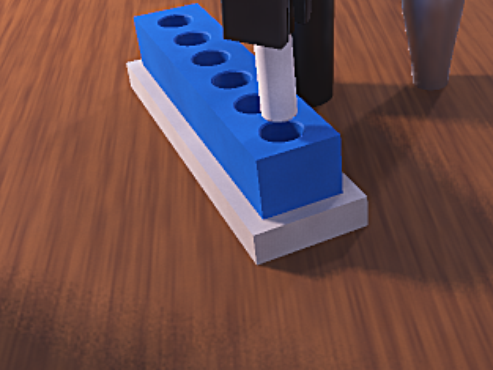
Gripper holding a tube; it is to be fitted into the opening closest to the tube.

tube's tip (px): (279, 114)
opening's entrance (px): (281, 130)
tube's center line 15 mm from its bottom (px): (276, 77)
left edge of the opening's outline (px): (259, 132)
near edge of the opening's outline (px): (282, 141)
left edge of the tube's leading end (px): (263, 116)
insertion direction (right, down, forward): [0.04, 0.83, 0.56]
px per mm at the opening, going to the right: 2.8
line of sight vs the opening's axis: 60°
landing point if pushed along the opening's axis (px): (281, 128)

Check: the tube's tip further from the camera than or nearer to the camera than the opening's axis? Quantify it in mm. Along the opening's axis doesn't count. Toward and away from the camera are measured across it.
1 mm further

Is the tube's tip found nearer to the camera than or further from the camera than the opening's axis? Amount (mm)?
1 mm further

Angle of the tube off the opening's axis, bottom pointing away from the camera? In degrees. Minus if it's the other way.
0
